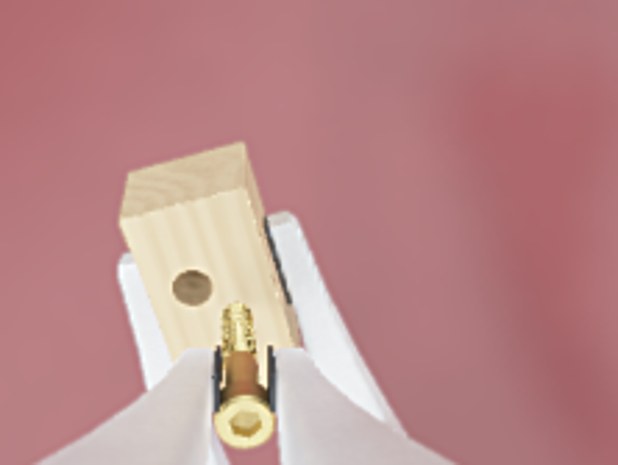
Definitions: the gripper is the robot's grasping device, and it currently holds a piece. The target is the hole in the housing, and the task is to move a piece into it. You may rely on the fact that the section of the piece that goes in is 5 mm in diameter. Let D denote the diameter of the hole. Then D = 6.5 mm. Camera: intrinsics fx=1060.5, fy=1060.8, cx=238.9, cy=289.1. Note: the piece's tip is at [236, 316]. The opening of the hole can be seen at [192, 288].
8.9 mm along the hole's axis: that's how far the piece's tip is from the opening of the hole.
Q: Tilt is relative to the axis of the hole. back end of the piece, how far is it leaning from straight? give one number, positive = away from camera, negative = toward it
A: -2°

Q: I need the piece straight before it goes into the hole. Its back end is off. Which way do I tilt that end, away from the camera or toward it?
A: Away from the camera.

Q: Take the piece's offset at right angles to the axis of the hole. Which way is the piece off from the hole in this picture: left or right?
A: right

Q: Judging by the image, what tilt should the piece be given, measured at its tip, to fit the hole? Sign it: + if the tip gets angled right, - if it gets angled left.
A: 2°

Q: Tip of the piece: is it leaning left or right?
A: Left.
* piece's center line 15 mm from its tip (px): [240, 366]
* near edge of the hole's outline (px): [192, 269]
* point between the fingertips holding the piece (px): [244, 363]
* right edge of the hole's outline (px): [213, 288]
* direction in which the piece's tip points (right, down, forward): [-0.04, -0.44, 0.90]
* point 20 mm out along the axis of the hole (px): [189, 355]
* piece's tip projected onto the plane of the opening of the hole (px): [235, 288]
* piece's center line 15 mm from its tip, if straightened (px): [237, 370]
